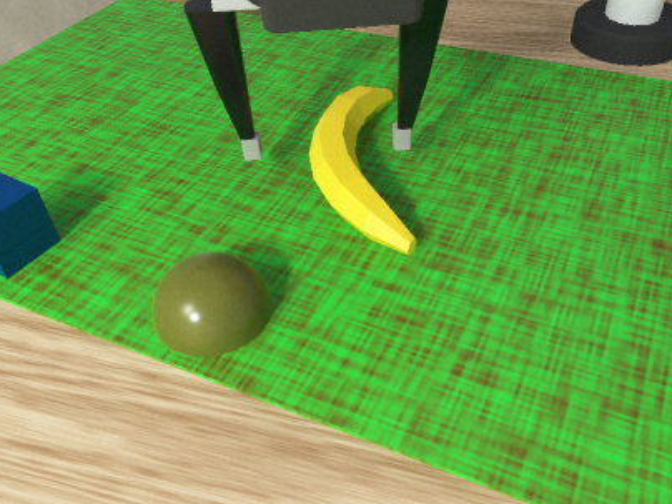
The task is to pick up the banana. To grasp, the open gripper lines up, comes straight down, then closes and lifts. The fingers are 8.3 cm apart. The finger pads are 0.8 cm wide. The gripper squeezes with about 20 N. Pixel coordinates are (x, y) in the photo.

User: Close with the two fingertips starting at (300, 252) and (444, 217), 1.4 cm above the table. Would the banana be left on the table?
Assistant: Yes.
